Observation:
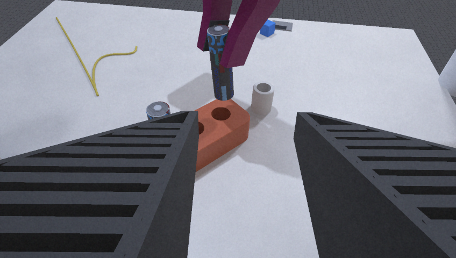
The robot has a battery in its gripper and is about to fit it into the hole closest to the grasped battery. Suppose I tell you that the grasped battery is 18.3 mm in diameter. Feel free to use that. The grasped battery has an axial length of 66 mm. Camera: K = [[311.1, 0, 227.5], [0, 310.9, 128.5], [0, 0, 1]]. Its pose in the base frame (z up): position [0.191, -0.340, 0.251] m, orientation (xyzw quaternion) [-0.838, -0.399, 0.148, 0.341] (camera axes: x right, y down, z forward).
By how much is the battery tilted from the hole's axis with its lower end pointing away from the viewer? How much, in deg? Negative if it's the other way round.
-2
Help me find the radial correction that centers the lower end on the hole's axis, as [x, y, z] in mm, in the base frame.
[0.4, -4.0, 0.0]
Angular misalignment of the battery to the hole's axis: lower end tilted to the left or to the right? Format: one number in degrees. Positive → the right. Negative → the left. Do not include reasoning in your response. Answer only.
5
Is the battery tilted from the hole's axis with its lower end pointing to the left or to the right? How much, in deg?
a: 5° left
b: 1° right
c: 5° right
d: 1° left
c
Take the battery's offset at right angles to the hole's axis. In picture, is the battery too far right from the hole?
Yes
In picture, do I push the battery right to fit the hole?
No
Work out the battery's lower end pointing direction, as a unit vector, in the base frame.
[0.07, 0.05, -1.00]
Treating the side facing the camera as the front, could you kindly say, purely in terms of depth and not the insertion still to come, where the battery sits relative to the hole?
Behind it
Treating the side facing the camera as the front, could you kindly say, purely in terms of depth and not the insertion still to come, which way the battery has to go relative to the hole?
Toward the front
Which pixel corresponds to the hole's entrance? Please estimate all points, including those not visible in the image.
(220, 113)
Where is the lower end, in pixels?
(224, 94)
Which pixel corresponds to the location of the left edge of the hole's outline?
(211, 113)
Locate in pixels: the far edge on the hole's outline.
(221, 107)
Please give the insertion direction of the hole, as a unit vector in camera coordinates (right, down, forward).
[-0.02, 0.69, 0.72]
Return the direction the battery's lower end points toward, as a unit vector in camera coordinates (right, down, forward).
[0.06, 0.71, 0.70]
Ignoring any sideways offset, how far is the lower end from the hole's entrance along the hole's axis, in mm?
22 mm
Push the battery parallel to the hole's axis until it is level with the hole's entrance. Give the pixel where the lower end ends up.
(223, 111)
